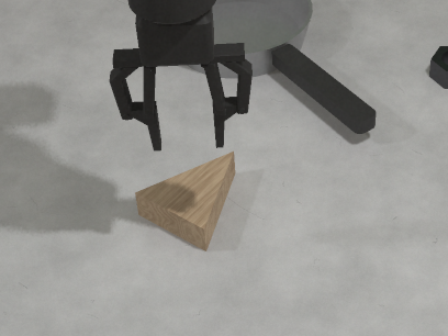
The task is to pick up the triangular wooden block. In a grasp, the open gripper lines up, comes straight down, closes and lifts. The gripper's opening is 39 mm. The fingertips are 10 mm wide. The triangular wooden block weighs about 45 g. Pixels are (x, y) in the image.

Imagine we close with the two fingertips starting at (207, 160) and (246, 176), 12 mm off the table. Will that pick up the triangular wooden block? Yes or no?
Yes
